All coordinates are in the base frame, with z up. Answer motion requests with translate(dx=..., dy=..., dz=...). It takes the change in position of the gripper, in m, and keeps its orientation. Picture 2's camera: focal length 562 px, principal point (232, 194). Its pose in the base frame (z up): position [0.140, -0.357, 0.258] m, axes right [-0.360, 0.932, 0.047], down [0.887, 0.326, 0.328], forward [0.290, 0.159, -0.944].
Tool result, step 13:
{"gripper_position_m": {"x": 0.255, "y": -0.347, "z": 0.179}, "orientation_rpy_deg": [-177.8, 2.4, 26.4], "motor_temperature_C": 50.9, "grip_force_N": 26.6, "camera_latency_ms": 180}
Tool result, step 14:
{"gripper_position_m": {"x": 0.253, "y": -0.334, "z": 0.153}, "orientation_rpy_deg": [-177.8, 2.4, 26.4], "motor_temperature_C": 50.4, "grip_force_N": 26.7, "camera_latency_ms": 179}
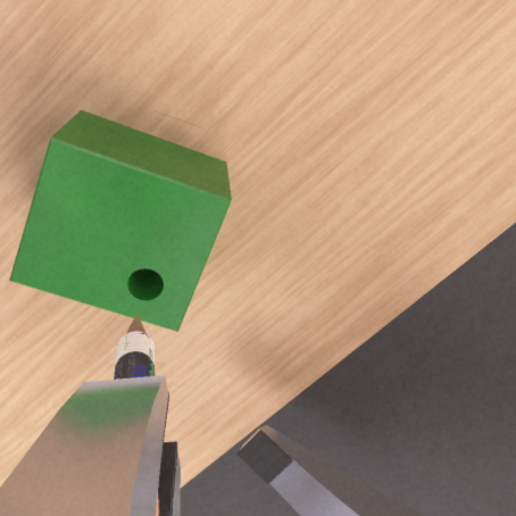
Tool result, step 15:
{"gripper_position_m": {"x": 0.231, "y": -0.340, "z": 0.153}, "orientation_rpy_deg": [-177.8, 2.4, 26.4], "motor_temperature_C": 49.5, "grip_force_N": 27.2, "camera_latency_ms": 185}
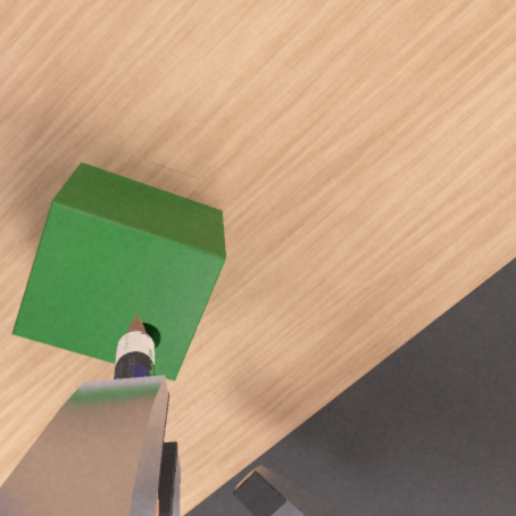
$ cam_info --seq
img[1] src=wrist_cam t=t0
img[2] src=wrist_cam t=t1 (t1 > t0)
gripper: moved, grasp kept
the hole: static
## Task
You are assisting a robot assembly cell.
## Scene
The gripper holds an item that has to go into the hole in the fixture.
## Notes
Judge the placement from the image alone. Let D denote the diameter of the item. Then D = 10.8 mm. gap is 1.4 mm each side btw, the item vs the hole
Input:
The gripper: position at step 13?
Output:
{"x": 0.255, "y": -0.347, "z": 0.179}
